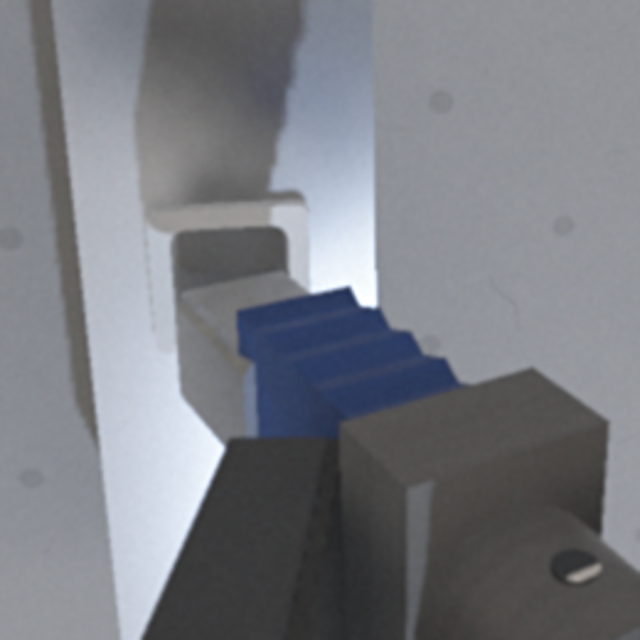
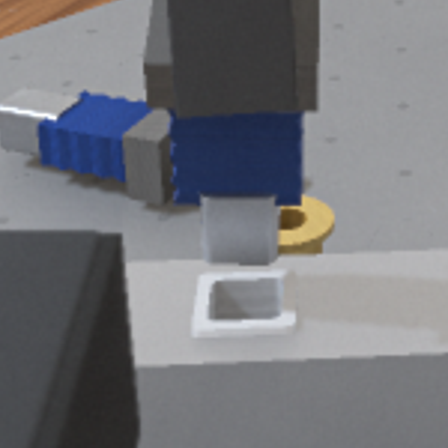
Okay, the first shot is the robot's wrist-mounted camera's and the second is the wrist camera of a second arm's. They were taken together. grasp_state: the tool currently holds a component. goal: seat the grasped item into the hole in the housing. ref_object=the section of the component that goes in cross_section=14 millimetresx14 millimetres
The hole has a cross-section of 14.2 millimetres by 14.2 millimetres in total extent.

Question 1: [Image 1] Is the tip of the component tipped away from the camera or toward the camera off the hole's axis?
away

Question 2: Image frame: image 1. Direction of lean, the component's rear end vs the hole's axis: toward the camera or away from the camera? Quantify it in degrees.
toward, 3°
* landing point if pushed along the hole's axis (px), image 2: [245, 299]

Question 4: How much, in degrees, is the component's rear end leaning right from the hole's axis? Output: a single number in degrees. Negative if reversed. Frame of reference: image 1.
22

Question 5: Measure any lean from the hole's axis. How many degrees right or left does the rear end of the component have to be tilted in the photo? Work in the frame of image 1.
22° left.

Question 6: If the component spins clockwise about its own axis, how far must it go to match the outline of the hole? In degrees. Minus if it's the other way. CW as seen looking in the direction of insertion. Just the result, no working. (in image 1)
-1
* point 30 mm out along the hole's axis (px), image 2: [237, 160]
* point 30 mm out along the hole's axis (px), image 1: [235, 411]

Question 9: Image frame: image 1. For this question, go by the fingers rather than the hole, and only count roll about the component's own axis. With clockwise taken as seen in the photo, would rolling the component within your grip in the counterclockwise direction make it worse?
No
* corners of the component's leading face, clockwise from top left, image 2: [209, 208], [278, 209], [275, 265], [204, 264]
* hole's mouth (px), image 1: [231, 280]
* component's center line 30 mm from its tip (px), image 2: [238, 130]
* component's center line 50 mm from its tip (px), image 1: [467, 565]
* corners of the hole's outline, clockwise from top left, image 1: [168, 231], [288, 224], [291, 326], [176, 334]
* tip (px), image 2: [242, 236]
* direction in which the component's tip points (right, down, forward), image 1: [-0.56, -0.30, 0.77]
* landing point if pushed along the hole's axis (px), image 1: [232, 279]
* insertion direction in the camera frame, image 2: [0.01, 0.94, 0.34]
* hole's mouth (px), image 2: [245, 299]
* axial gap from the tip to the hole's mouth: 14 mm
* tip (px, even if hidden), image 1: [234, 334]
